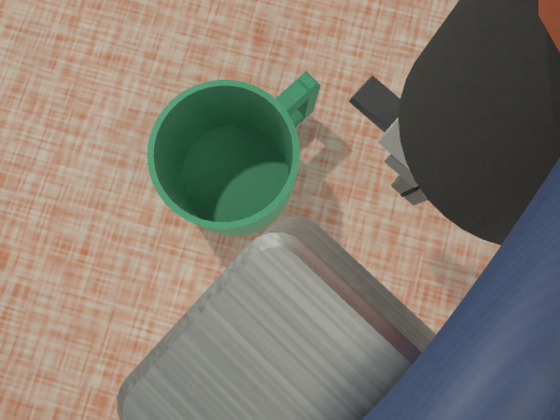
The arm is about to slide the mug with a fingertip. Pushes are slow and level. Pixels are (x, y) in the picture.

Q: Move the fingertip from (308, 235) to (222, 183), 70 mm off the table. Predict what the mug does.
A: It slides, and turns clockwise by about 15° (seen from above).
